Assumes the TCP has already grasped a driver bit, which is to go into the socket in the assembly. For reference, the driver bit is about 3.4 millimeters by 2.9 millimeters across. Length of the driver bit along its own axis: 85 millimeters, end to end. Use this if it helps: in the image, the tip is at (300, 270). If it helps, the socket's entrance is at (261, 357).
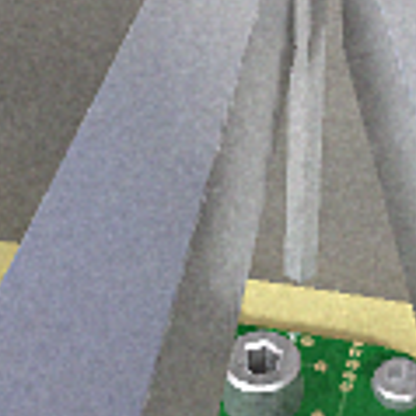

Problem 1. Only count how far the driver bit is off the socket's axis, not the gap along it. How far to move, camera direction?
1.5 mm toward the camera.

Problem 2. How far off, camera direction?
1.5 mm too far from the camera.

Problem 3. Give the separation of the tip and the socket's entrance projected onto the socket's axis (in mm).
9.2 mm

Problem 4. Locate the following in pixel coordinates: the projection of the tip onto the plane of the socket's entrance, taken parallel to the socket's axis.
(301, 344)

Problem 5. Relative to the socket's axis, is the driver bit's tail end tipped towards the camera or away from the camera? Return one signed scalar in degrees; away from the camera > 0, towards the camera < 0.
-1

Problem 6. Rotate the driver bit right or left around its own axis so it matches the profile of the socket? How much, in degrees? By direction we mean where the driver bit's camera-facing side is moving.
Can't tell exactly from this view: probably between 19° left and 11° right. I'd look again from closer, or from another side.

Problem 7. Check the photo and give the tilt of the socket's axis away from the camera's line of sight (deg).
44°

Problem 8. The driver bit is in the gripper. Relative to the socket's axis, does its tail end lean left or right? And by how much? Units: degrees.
Right, 2°

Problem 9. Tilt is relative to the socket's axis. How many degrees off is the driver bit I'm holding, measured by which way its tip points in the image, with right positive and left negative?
-2°

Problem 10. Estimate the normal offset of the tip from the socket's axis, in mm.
4.2 mm
